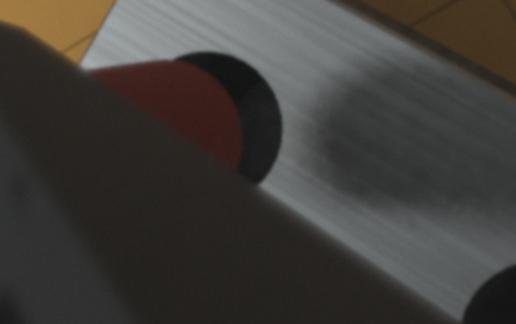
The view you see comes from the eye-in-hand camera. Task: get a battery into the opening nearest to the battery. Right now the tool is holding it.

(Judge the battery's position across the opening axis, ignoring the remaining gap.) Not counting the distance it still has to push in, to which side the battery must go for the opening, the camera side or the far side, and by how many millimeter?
To the far side, 1 mm.

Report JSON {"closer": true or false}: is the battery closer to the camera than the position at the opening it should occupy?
{"closer": true}

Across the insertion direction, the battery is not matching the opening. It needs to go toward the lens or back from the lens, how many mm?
Back from the lens, 1 mm.

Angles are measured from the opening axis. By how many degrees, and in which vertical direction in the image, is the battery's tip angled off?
7.2° up

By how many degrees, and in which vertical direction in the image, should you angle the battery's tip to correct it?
7.2° down

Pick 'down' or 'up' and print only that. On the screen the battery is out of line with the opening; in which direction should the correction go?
up

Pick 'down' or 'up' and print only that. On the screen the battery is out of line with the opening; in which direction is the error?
down
